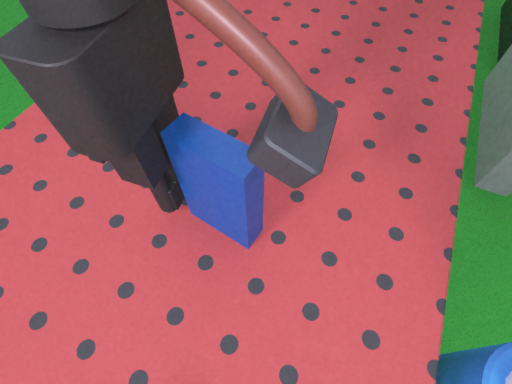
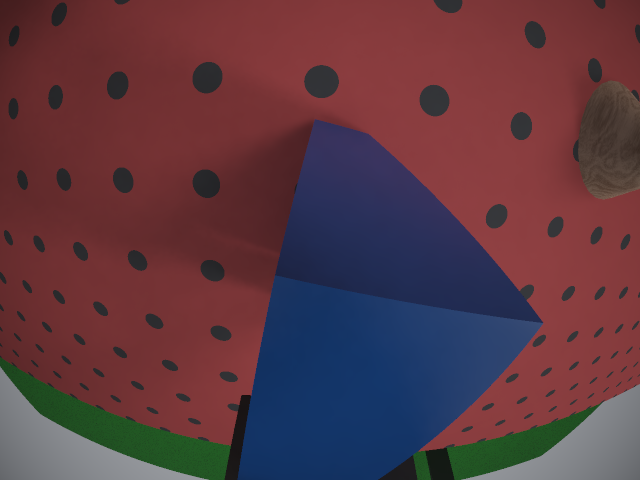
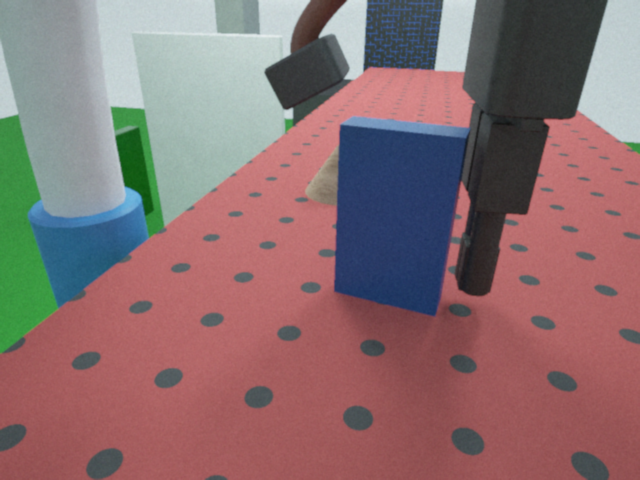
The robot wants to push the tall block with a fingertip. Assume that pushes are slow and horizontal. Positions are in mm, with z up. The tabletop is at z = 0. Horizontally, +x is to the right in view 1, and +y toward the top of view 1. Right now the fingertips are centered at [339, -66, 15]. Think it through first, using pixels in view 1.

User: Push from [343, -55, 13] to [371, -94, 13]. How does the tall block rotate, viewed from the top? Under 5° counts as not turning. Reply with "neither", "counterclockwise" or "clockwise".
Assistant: Center of mass: [220, 189]
Path: [179, 190] to [203, 225]
Looking along the push, its line passes 22 mm right of the center of mass.
Pushing on the right turns it counterclockwise.
Answer: counterclockwise
